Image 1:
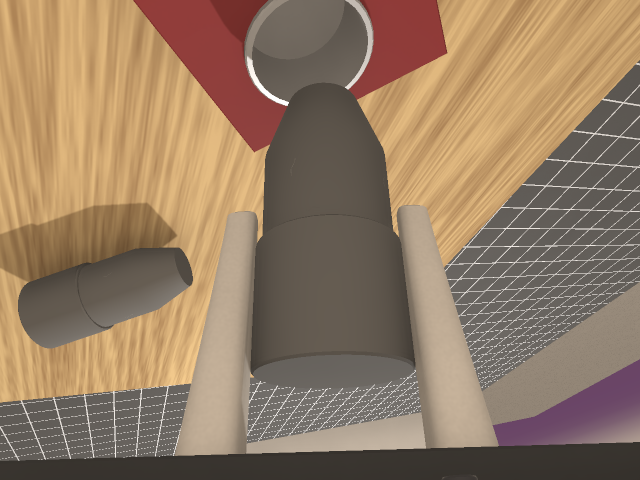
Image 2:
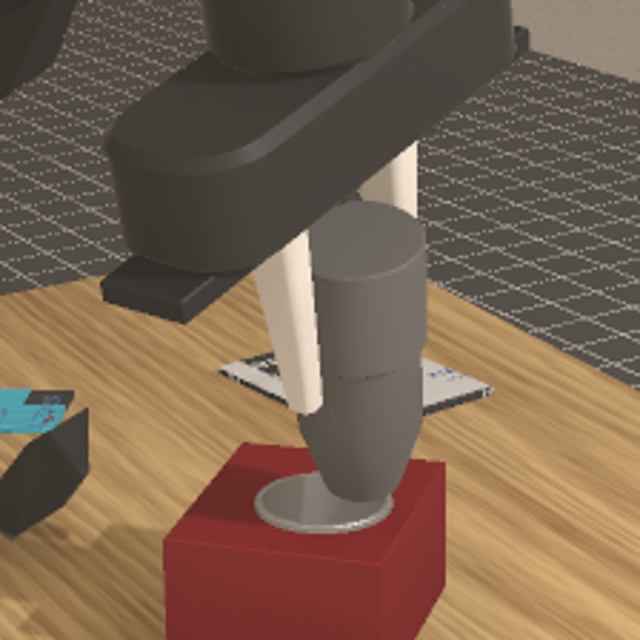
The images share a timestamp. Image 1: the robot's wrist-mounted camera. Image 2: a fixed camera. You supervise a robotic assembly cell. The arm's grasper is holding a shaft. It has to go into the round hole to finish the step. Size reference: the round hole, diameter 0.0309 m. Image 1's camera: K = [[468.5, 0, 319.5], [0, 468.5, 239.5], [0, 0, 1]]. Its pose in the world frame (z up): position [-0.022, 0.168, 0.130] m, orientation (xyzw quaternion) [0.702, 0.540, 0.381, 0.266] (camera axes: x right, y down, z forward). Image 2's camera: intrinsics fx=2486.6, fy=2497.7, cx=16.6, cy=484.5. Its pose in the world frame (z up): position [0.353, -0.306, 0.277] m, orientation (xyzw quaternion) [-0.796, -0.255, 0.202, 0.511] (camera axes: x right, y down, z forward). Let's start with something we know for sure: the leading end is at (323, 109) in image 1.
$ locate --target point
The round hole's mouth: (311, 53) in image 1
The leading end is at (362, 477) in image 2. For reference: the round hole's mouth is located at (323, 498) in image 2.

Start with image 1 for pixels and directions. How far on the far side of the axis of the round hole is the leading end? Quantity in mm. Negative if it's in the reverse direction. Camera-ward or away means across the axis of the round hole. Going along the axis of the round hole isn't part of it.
11.3

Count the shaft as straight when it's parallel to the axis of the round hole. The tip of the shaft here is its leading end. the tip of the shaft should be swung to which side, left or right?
left

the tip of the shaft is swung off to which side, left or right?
right

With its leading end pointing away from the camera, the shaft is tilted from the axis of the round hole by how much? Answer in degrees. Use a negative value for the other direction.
-4
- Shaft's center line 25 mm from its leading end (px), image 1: (325, 186)
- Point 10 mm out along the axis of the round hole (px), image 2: (322, 461)
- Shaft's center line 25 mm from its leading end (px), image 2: (359, 396)
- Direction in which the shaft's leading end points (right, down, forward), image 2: [0.11, 0.78, 0.62]
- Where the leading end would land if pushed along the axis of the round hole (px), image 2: (362, 508)
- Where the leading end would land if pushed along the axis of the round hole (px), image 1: (315, 90)

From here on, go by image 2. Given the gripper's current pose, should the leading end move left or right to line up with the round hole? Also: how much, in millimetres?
9.7 mm left

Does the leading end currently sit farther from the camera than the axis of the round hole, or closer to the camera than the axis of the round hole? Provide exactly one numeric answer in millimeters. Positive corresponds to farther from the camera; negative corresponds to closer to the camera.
-6.4

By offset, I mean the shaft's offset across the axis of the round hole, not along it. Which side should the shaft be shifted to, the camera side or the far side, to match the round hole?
The far side, 6.4 mm.
